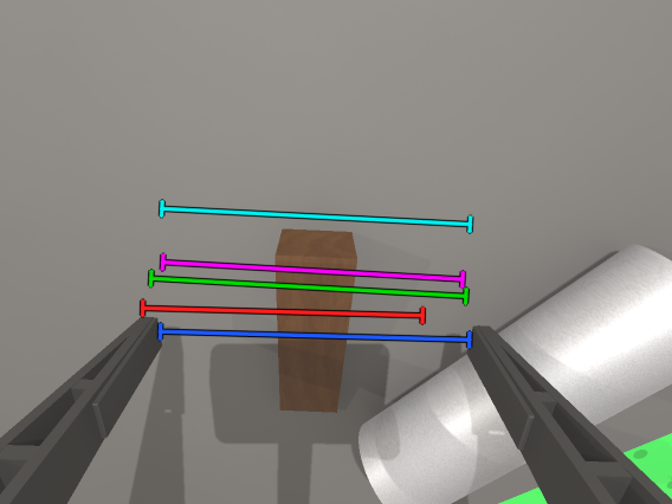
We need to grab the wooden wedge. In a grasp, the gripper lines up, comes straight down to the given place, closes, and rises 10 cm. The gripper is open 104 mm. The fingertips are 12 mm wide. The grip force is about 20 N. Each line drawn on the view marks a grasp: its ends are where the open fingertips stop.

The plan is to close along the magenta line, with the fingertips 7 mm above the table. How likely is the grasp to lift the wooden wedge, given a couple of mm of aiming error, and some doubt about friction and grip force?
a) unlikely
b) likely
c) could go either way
b
